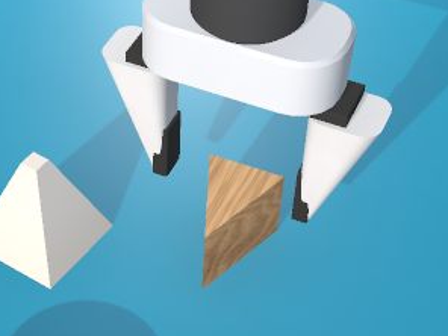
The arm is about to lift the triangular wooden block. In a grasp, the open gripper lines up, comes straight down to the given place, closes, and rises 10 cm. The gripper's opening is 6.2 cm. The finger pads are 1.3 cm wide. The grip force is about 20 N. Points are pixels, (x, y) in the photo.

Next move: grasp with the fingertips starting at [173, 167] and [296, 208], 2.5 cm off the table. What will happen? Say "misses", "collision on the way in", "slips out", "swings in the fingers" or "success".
success
